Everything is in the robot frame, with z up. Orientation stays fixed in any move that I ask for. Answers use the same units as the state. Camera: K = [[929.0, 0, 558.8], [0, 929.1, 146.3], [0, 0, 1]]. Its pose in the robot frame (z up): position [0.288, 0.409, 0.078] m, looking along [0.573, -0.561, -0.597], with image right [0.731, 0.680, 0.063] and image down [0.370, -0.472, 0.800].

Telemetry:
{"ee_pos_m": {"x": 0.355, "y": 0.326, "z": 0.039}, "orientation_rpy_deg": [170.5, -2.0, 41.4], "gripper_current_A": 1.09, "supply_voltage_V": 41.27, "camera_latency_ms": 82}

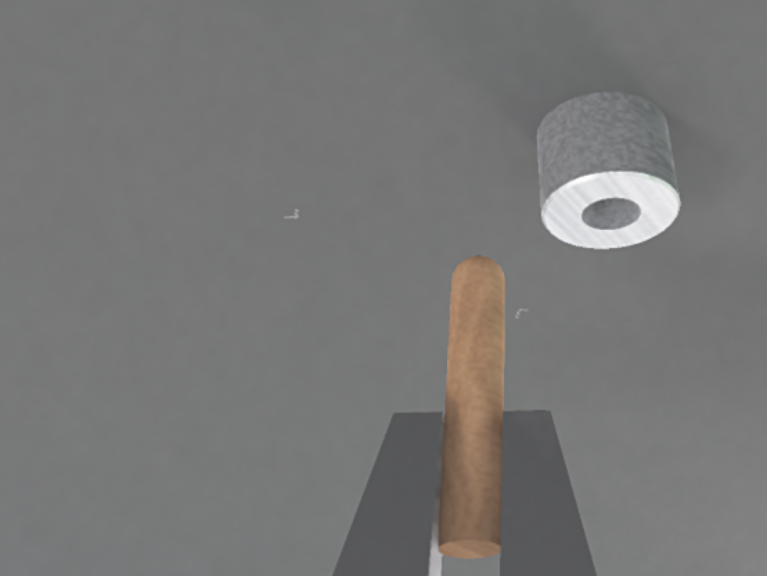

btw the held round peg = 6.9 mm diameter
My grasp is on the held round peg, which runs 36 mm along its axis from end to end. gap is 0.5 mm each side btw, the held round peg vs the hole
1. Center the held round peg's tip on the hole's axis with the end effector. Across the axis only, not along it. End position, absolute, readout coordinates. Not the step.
{"x": 0.364, "y": 0.342, "z": 0.039}
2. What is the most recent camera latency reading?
82 ms
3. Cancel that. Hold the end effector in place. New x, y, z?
{"x": 0.355, "y": 0.326, "z": 0.039}
